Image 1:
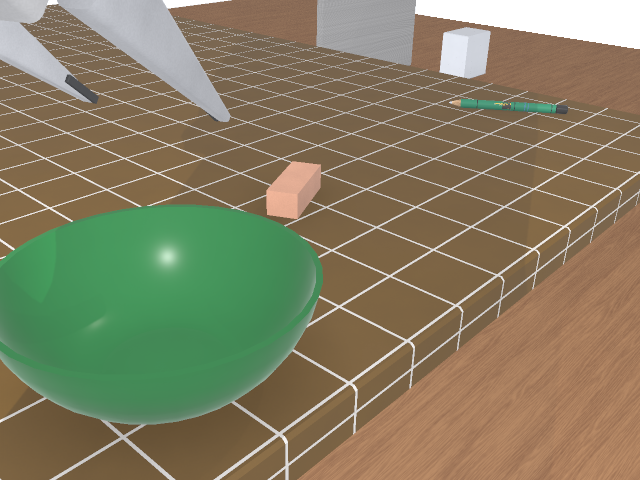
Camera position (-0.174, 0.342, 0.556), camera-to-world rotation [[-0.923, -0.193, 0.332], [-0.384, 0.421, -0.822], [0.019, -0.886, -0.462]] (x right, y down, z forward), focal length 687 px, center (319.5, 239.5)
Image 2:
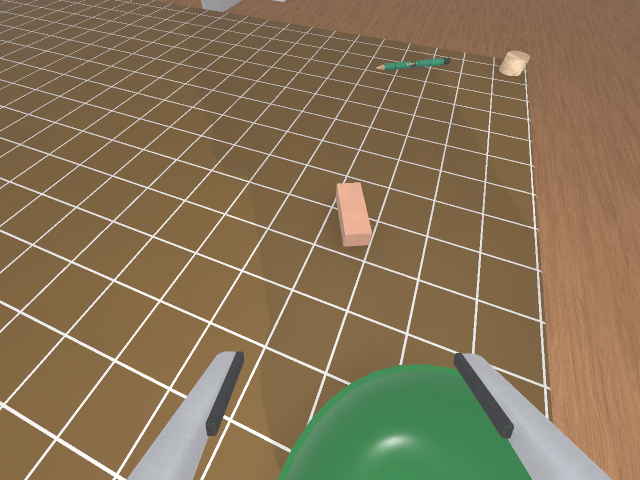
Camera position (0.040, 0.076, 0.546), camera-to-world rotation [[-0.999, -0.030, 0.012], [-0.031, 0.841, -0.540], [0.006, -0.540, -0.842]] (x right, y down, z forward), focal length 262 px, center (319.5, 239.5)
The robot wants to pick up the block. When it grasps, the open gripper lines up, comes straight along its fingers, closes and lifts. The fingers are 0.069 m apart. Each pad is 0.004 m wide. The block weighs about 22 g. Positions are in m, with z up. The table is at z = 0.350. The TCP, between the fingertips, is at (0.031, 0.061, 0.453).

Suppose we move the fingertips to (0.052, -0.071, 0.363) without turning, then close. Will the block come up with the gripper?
No.

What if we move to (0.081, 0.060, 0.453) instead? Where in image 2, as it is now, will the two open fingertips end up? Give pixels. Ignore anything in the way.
(93, 346) and (299, 347)

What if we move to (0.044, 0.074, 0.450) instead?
(197, 399) and (416, 401)

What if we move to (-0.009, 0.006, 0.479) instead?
(366, 179) and (559, 181)

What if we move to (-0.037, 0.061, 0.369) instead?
(390, 383) and (505, 384)

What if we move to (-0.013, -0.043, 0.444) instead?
(358, 164) and (478, 165)

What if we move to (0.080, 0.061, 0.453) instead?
(94, 350) and (302, 352)

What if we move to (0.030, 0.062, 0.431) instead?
(257, 367) and (430, 368)

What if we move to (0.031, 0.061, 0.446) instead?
(249, 359) and (444, 360)
